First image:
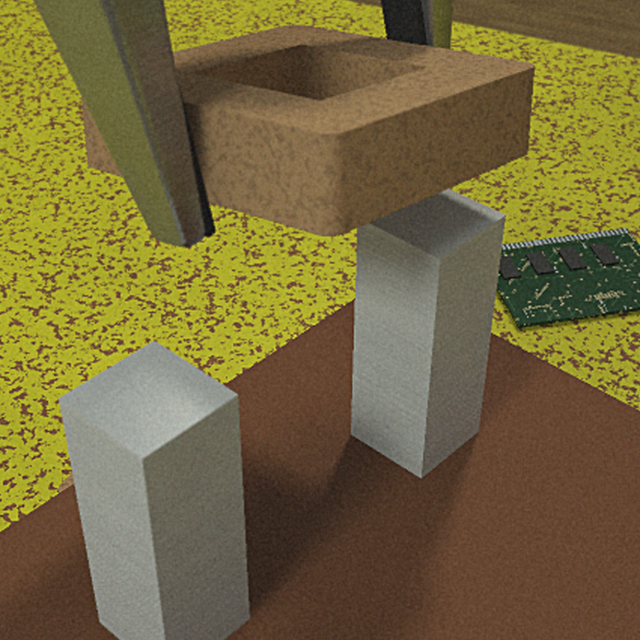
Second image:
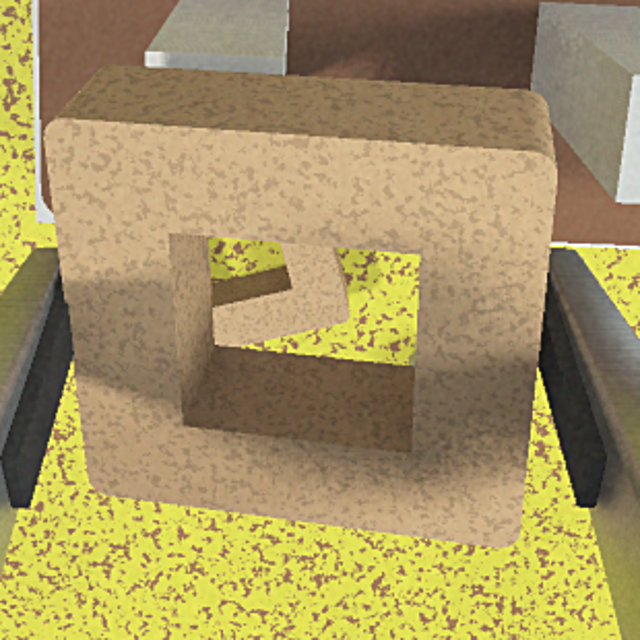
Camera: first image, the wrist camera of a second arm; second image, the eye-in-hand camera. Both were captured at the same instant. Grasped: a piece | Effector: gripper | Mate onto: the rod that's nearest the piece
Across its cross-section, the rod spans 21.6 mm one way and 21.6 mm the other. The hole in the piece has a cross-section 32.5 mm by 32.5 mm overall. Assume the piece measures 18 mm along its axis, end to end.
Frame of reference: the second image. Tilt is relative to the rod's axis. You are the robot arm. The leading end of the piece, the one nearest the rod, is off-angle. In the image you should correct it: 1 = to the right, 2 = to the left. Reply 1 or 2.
2
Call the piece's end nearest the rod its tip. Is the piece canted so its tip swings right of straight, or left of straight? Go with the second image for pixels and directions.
Right
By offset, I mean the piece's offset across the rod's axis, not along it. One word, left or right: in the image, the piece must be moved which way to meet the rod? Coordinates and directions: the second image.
left
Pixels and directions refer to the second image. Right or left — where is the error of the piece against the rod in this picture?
Right
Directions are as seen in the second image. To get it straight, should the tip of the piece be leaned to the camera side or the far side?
Lean it 10° to the far side.
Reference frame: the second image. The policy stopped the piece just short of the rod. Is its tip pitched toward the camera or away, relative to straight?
Its tip is pitched toward the camera.
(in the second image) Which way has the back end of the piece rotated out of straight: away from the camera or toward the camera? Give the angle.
Away from the camera, 10°
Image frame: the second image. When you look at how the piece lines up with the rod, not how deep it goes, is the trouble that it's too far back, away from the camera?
Yes
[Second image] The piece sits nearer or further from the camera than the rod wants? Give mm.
Further, 17.2 mm.
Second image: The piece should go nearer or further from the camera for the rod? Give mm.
Nearer, 17.2 mm.
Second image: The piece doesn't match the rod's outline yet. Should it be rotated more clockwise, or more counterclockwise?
It should be rotated more clockwise.
